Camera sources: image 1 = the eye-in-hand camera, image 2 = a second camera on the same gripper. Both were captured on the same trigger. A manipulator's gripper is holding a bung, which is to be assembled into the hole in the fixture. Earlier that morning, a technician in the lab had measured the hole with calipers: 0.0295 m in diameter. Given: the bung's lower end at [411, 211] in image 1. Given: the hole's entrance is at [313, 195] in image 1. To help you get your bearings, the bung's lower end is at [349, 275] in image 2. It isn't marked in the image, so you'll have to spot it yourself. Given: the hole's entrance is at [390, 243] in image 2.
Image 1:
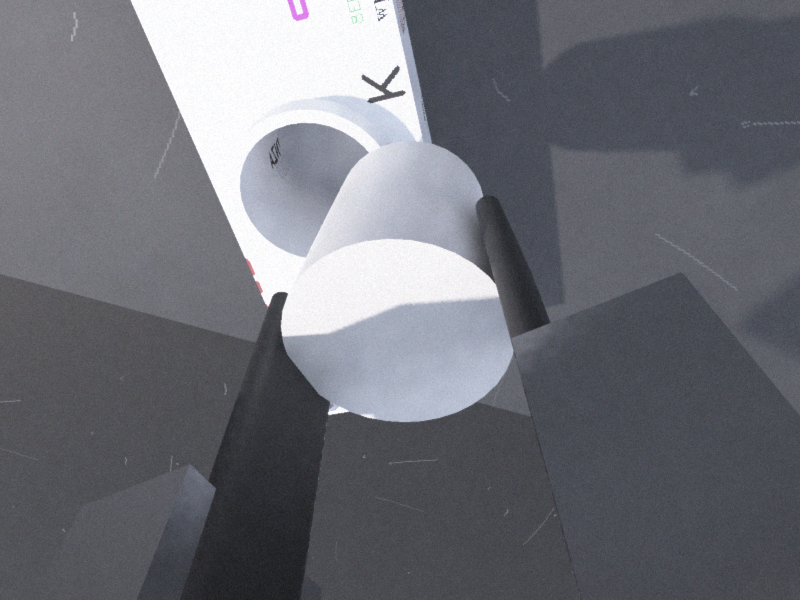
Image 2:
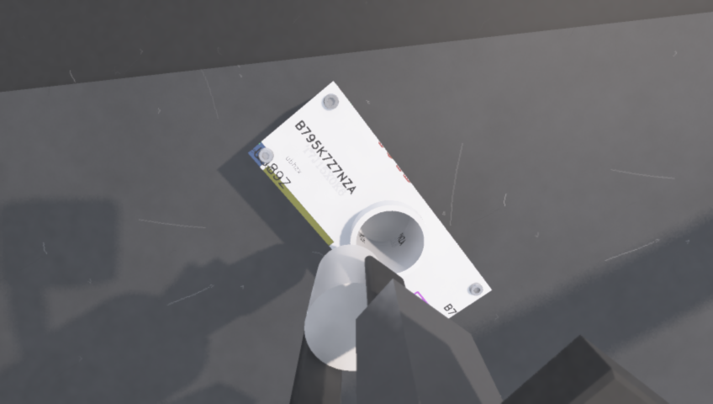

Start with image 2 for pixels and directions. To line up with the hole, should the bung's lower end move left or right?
Right
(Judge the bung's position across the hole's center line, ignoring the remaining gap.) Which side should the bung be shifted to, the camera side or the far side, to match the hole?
The camera side, 7.2 mm.
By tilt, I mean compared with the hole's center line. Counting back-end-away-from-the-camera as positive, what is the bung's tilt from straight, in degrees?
-2 degrees
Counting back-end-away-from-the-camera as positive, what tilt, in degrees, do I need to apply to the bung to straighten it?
2 degrees
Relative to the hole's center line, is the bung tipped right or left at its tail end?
Right
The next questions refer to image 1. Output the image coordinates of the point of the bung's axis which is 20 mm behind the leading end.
[405, 269]
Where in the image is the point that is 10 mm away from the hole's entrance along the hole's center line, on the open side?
[305, 217]
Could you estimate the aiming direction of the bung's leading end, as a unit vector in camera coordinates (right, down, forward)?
[0.07, -0.58, 0.81]
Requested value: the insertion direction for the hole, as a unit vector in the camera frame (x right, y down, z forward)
[0.02, -0.56, 0.83]
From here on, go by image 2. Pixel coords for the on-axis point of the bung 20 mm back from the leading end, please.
[351, 299]
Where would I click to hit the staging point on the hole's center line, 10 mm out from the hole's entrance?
[392, 252]
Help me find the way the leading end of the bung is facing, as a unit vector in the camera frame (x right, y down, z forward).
[-0.04, -0.25, 0.97]
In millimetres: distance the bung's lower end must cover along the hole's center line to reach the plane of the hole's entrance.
10.2 mm
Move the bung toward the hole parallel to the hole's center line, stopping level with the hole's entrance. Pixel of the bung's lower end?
[349, 264]
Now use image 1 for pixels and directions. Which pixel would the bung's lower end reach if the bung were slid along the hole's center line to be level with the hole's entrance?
[411, 189]
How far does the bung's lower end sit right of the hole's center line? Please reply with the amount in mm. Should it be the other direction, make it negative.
19.1
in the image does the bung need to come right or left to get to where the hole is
left
